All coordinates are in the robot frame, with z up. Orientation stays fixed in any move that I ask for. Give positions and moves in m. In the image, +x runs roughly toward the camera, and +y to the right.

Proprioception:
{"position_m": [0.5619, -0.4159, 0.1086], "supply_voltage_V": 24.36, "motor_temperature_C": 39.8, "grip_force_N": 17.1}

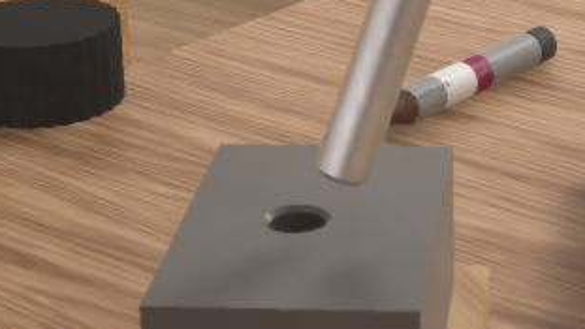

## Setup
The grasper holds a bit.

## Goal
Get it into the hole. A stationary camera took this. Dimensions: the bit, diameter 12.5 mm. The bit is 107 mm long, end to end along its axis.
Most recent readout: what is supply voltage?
24.36 V
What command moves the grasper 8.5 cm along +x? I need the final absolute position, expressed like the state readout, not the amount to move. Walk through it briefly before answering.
Now at [0.5619, -0.4159, 0.1086]
Move by [0.0850, 0.0000, 0.0000]
x: 0.5619 + 0.0850 = 0.6469
y: -0.4159 + 0.0000 = -0.4159
z: 0.1086 + 0.0000 = 0.1086
Answer: [0.6469, -0.4159, 0.1086]
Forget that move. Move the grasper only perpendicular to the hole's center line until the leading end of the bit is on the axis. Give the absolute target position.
[0.5549, -0.4253, 0.1086]
